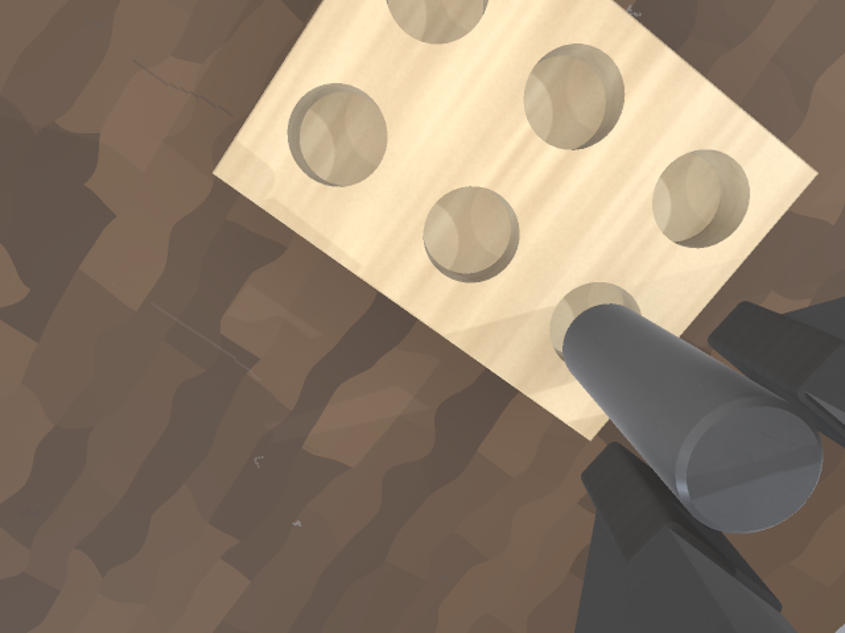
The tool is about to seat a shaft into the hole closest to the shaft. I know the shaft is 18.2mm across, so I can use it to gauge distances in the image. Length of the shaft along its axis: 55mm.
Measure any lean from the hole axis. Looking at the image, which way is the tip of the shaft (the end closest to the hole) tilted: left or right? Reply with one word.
left
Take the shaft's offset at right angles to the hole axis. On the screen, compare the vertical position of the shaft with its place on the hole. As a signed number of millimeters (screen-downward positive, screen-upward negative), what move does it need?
-2 mm
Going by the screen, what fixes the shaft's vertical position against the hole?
Bring it higher
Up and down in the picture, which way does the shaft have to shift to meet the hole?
Up
